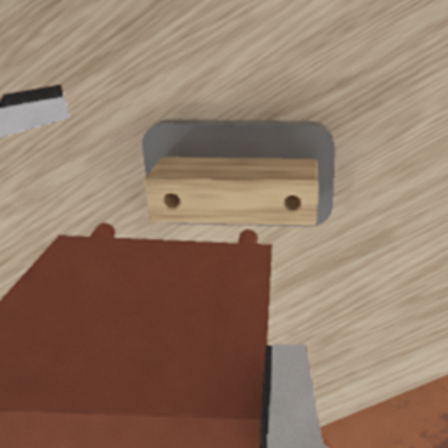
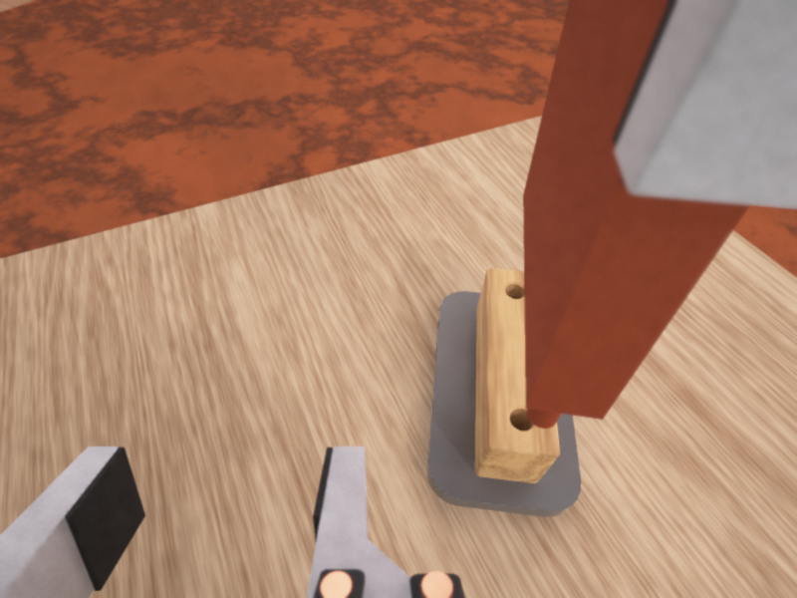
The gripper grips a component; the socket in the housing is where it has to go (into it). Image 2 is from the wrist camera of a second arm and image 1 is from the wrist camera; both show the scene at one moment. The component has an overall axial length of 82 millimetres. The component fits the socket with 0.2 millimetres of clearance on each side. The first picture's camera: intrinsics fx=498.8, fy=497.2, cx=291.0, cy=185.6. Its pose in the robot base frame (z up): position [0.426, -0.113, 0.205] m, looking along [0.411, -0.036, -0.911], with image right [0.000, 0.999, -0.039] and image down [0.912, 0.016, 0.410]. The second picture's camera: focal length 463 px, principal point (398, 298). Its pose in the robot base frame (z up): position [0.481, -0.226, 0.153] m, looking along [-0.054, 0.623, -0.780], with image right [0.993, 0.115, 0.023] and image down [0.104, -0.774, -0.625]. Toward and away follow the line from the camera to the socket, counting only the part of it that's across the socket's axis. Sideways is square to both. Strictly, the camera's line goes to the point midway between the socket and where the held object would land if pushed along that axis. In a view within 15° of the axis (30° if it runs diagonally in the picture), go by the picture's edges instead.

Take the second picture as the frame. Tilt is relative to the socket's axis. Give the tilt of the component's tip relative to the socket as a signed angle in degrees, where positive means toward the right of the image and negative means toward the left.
+3°

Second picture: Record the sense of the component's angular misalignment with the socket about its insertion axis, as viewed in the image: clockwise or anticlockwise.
clockwise

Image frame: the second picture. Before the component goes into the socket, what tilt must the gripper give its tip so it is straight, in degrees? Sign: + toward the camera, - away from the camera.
-2°

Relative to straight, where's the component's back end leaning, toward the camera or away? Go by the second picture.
It's leaning away from the camera.

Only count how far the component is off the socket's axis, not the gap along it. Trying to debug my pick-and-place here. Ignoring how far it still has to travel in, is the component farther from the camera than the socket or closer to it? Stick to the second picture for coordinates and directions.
Closer

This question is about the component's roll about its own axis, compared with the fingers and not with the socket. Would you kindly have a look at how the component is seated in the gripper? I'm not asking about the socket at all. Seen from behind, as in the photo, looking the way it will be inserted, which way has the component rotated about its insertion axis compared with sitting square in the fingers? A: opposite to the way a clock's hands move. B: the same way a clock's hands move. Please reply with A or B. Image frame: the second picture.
B

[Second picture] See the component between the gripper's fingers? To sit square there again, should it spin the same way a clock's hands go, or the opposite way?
It should spin the opposite way to a clock's hands, by 3°.
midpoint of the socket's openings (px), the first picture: (231, 202)
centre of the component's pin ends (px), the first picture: (177, 233)
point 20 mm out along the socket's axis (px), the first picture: (223, 226)
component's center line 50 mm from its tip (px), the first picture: (136, 329)
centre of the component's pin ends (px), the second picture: (538, 328)
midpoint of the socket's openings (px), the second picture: (518, 348)
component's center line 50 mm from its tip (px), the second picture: (604, 143)
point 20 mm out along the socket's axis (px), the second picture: (534, 309)
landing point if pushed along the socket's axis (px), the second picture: (512, 385)
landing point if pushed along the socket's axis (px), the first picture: (196, 196)
